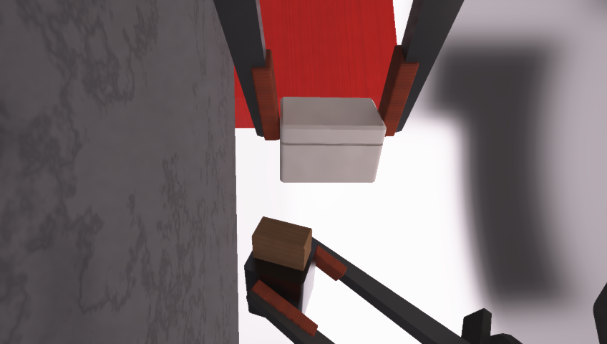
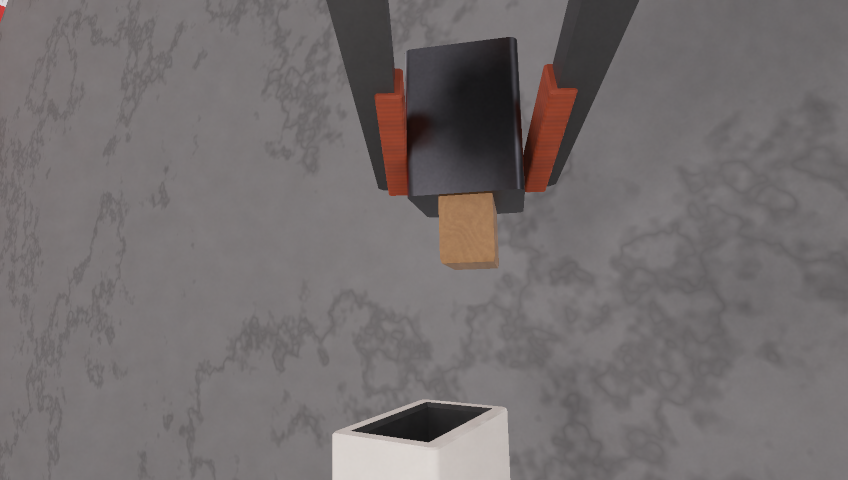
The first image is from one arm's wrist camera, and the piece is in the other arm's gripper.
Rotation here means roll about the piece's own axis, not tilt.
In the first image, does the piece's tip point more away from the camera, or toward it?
toward
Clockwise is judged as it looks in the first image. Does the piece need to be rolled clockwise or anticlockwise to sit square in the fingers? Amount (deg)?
clockwise, 10.2 deg
